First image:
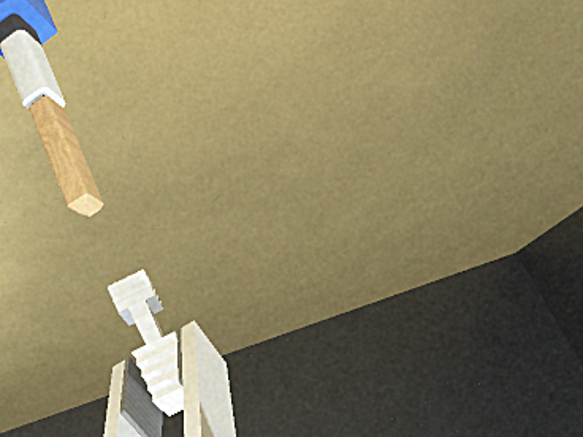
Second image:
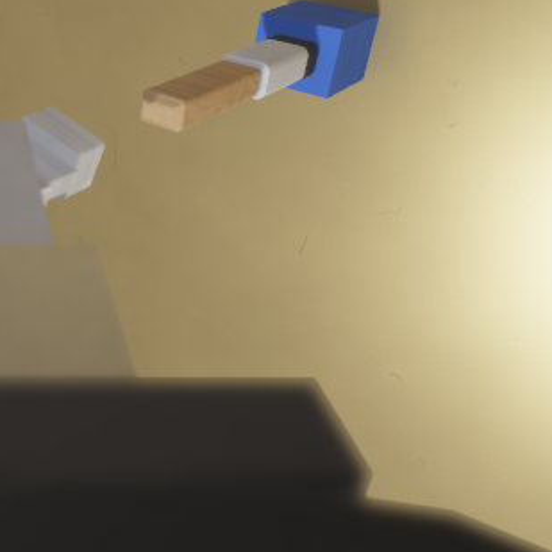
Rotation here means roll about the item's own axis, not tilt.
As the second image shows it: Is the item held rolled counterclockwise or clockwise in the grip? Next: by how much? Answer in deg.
clockwise, 15.5°
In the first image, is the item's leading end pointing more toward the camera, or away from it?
away
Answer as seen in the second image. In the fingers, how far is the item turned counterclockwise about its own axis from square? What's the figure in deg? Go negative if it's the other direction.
-15.5
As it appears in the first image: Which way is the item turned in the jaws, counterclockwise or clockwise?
clockwise
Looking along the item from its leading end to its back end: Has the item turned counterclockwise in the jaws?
yes
